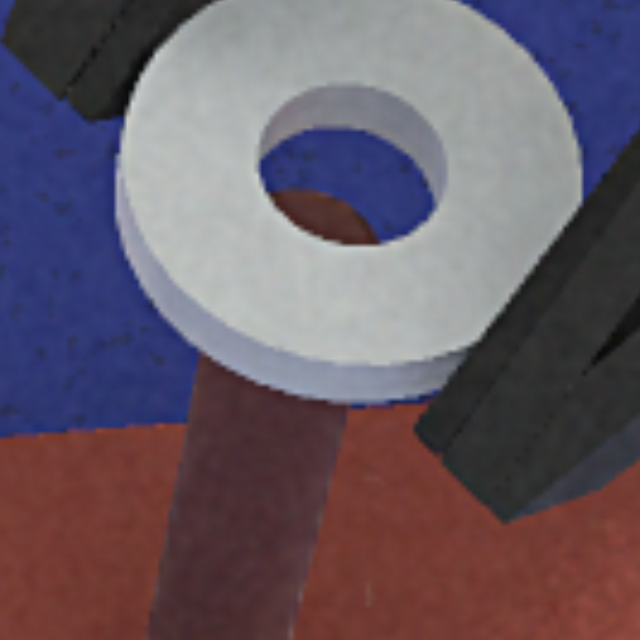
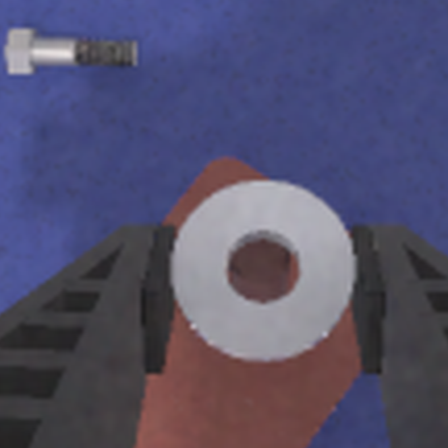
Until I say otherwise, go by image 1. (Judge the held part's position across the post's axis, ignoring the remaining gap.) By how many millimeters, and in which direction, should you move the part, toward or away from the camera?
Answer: 3 mm toward the camera

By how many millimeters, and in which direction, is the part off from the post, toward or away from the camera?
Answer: 3 mm away from the camera

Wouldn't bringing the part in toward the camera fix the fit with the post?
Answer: Yes

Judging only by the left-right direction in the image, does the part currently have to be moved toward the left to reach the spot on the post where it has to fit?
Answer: Yes

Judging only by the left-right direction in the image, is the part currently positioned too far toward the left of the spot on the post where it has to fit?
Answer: No

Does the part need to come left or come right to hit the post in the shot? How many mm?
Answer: Left, 1 mm
